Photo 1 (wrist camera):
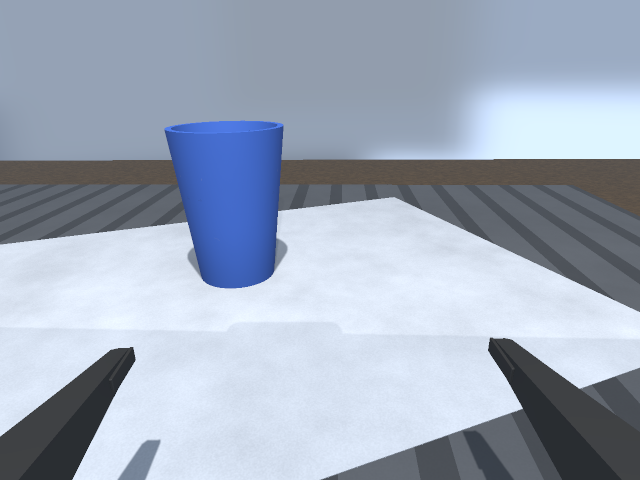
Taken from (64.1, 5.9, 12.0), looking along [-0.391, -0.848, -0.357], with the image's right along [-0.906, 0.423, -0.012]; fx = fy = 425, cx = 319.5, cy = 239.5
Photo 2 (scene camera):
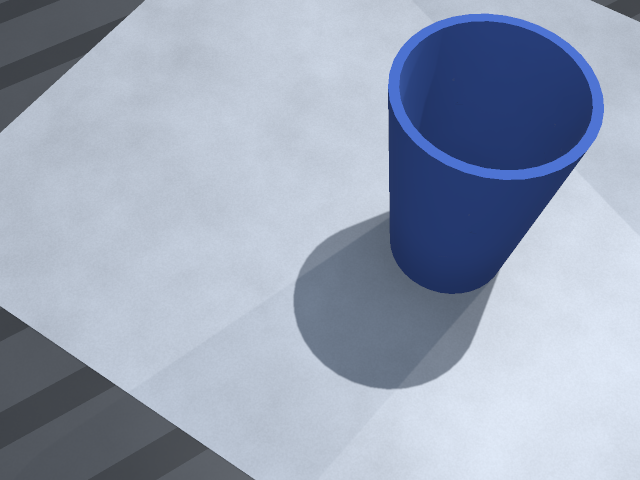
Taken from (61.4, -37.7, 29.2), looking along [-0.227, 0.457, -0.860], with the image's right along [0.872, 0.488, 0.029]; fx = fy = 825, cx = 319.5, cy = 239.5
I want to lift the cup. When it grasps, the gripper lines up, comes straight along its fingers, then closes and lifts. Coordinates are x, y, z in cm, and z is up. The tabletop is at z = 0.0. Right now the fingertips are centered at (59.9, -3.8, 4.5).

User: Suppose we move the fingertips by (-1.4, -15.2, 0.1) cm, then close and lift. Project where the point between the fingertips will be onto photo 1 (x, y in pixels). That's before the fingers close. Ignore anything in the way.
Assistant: (231, 207)

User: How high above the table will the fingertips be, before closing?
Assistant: 4.6 cm

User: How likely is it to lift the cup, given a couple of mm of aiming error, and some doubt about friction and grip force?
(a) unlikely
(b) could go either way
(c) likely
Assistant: c

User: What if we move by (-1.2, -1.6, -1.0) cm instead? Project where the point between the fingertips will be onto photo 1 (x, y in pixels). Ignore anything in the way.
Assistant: (325, 338)

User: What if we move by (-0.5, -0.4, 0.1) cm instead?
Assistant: (322, 334)

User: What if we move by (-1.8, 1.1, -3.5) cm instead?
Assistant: (380, 446)

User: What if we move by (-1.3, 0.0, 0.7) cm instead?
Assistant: (351, 316)
